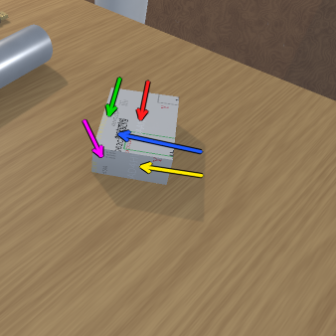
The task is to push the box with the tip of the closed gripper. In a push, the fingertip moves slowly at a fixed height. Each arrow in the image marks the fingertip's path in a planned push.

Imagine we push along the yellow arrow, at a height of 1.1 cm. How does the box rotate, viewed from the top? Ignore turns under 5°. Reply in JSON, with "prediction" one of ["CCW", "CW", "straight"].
{"prediction": "CW"}
